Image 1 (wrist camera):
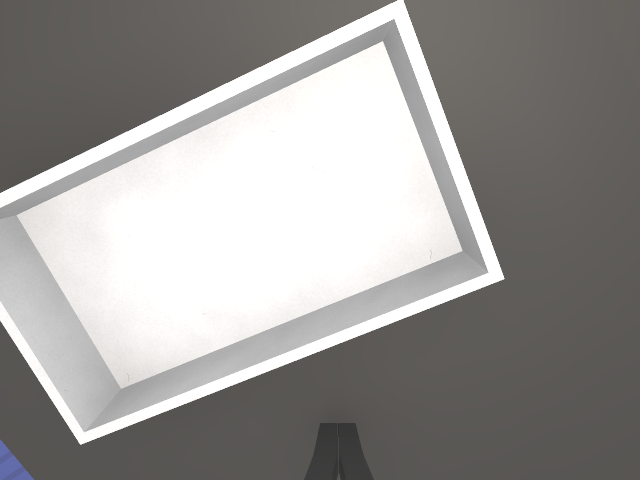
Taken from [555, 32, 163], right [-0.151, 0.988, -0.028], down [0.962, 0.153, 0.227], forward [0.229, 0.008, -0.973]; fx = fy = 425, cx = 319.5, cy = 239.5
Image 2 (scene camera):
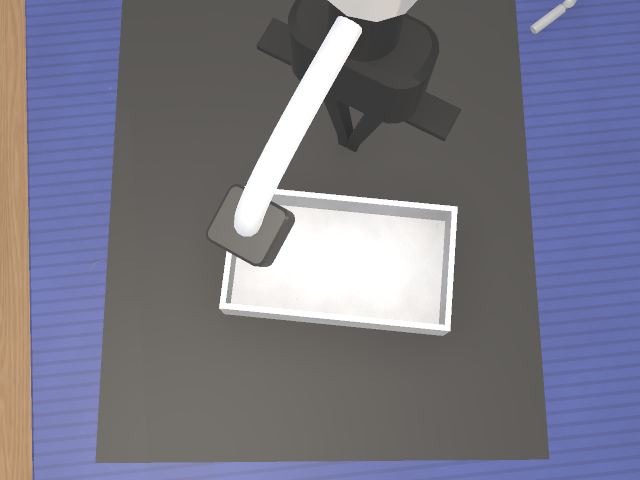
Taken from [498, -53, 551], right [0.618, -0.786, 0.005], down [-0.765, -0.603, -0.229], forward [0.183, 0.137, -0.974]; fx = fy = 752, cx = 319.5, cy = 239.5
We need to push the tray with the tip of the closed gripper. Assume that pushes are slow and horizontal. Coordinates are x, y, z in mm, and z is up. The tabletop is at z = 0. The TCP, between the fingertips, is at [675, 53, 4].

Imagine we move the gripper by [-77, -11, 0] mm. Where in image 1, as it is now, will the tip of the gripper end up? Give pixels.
[340, 256]

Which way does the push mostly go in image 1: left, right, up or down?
up

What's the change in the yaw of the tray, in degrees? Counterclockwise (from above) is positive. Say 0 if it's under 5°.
17
